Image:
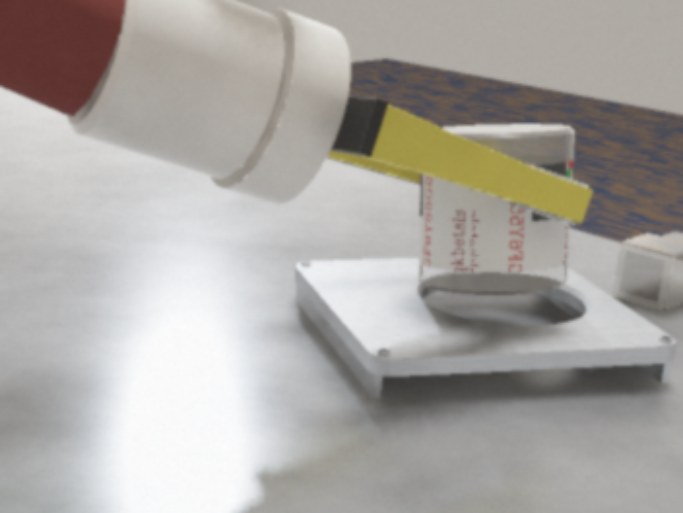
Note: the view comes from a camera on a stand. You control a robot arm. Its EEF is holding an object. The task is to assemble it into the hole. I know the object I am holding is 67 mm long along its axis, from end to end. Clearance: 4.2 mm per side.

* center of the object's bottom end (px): (491,283)
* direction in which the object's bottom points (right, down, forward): [0.04, 0.96, 0.26]
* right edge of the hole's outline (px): (587,304)
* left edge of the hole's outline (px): (421,287)
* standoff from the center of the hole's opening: 7 mm
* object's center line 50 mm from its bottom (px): (495,169)
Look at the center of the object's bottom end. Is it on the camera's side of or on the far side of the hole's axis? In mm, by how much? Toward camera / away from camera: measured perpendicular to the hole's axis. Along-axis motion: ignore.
Can't tell exactly from this view: probably between 9 mm to the camera's side and 4 mm to the far side. A closer look or another angle would help.
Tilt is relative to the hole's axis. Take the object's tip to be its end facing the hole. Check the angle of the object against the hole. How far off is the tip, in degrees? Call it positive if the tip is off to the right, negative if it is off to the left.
+5°
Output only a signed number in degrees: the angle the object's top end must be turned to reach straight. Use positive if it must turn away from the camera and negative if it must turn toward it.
-8
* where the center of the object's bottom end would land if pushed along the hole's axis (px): (489,297)
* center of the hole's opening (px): (503,296)
